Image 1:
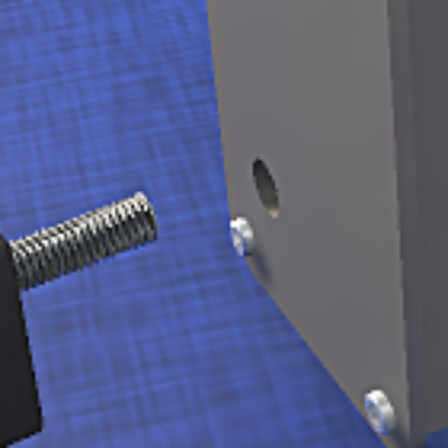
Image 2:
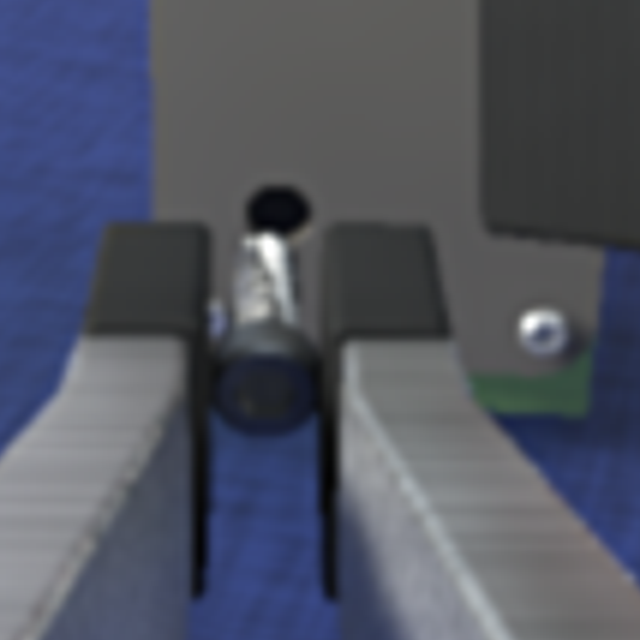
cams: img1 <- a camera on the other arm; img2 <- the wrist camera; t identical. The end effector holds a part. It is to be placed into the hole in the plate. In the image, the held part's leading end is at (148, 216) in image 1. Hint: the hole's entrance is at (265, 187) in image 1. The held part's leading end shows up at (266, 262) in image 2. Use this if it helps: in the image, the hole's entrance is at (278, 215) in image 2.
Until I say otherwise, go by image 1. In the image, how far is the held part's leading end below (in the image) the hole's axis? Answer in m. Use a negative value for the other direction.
-0.0012
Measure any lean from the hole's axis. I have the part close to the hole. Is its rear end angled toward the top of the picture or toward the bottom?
Bottom
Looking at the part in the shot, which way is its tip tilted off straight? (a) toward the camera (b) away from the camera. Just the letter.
b
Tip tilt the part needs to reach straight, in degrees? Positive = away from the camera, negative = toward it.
-3°
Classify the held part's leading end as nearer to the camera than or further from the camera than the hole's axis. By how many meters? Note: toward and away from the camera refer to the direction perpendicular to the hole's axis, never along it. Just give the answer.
nearer, 0.0008 m
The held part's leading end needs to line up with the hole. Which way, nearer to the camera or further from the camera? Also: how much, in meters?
further, 0.0008 m
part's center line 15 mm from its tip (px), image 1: (27, 263)
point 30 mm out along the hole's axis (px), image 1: (23, 269)
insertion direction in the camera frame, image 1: [0.90, -0.27, 0.33]
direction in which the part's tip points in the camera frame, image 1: [0.87, -0.30, 0.39]
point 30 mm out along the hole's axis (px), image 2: (255, 349)
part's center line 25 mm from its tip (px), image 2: (265, 387)
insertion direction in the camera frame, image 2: [0.08, -0.40, 0.91]
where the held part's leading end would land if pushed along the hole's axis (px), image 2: (277, 202)
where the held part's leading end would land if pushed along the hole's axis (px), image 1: (264, 177)
